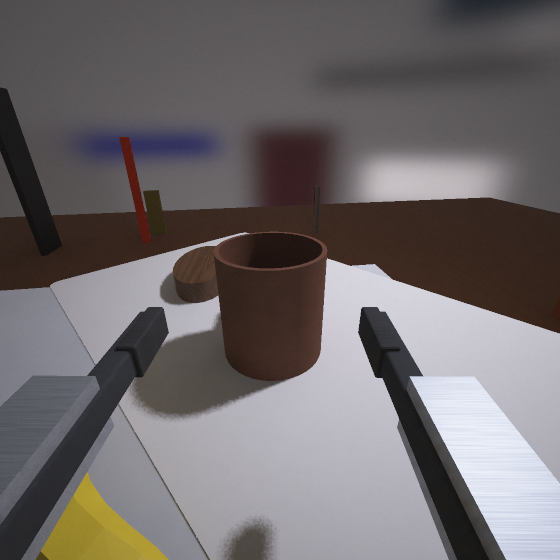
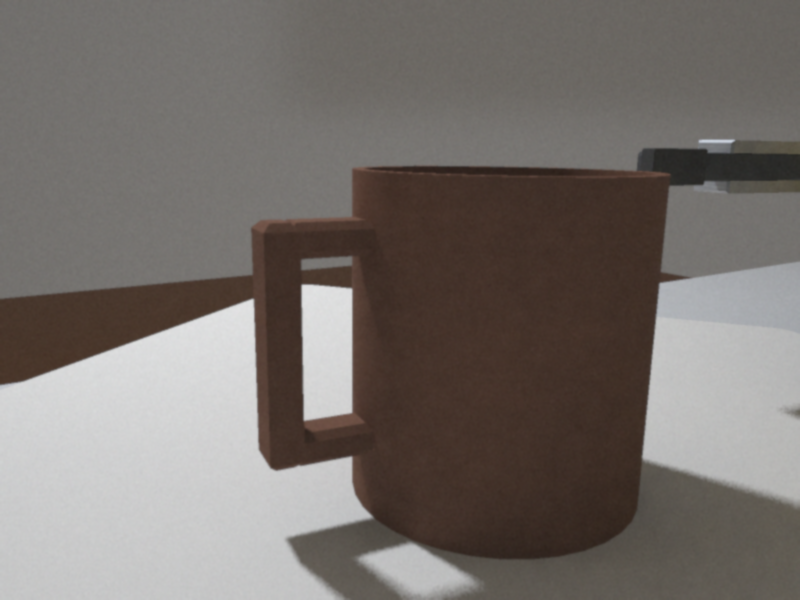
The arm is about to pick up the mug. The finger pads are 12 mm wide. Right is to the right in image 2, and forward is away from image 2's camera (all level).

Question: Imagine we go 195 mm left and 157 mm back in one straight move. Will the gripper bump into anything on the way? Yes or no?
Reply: Yes
